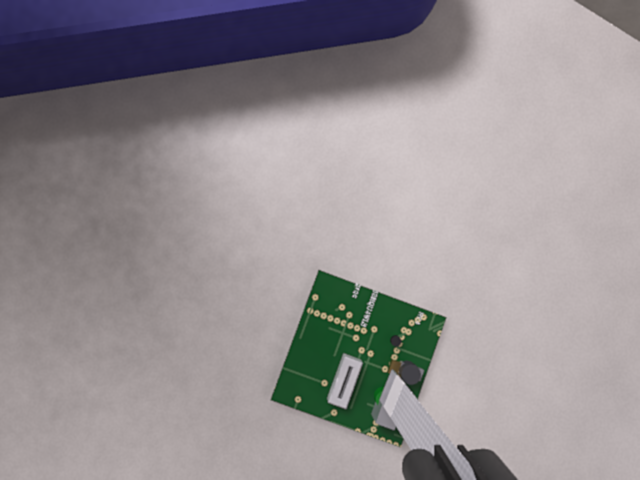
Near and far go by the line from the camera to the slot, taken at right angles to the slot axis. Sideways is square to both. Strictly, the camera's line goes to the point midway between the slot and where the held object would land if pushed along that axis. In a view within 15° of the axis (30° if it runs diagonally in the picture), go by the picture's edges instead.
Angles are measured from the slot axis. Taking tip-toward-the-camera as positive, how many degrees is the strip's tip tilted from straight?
11 degrees

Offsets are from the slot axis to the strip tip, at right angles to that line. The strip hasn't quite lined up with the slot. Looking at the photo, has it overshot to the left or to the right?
It has overshot to the right.

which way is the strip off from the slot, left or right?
right

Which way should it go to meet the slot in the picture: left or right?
Left

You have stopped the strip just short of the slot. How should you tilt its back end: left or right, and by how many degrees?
Left, 2°

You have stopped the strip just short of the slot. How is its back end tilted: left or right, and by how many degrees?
Right, 2°
